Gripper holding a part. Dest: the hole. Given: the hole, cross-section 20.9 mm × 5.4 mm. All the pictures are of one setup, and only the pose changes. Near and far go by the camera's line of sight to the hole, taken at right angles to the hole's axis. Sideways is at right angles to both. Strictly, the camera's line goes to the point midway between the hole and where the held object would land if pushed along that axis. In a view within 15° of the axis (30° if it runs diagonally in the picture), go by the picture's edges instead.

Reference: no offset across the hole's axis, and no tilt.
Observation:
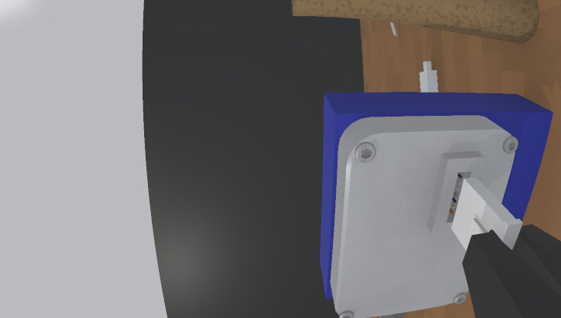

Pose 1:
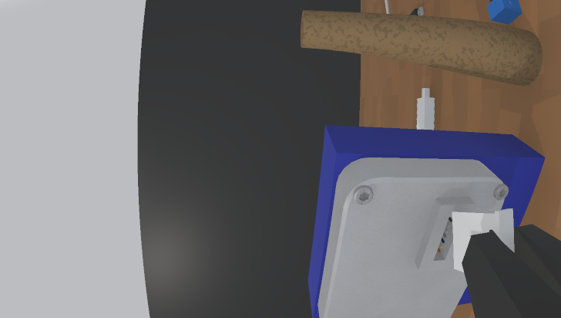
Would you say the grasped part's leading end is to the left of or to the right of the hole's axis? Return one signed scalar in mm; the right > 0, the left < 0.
+3.5
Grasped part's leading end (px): (458, 239)
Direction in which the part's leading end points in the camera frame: [-0.04, 0.15, 0.99]
